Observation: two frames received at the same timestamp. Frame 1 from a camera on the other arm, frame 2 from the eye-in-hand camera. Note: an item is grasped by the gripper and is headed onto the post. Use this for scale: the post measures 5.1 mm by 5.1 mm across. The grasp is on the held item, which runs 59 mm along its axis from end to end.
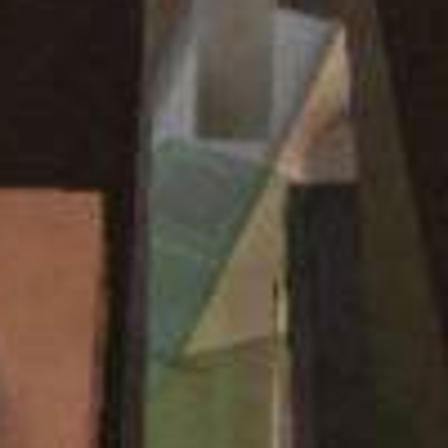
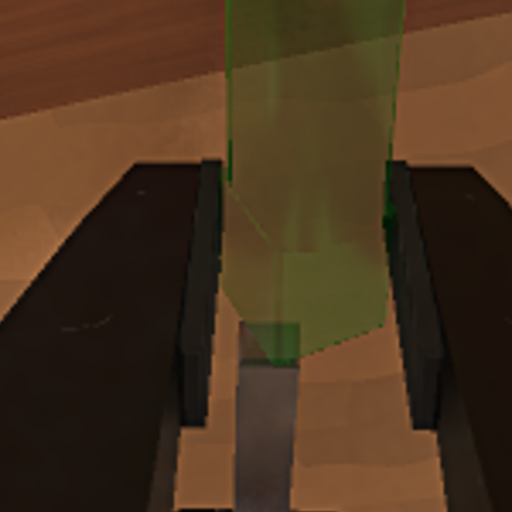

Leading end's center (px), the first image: (195, 197)
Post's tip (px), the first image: (231, 120)
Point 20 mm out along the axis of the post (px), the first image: (228, 307)
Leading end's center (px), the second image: (302, 305)
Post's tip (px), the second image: (268, 340)
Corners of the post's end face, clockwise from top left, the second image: (244, 321), (293, 323), (293, 359), (243, 357)
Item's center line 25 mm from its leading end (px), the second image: (311, 42)
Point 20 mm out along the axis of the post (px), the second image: (278, 148)
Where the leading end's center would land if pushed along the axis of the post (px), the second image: (298, 356)
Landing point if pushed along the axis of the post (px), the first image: (195, 138)
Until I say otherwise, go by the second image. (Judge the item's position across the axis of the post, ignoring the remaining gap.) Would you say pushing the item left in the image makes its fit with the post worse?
No
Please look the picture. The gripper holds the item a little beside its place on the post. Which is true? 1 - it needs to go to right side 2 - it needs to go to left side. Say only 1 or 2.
2
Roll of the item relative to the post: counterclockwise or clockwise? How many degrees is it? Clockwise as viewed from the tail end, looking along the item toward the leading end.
Counterclockwise, 28°
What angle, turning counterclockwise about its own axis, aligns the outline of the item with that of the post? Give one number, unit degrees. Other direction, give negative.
-28
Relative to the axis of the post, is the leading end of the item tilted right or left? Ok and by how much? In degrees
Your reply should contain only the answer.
Right, 1°
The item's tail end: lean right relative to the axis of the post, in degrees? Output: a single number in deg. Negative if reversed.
-1
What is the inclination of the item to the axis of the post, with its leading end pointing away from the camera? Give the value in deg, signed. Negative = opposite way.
1
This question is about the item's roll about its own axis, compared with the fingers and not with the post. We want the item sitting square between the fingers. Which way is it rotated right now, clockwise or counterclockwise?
Right now it's rotated counterclockwise, by 28°.
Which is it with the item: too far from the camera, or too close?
Too close to the camera, 1.6 mm.
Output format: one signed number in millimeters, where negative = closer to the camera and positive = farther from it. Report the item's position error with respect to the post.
-1.6
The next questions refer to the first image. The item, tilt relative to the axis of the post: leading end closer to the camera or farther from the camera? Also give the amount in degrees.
Farther, 1°
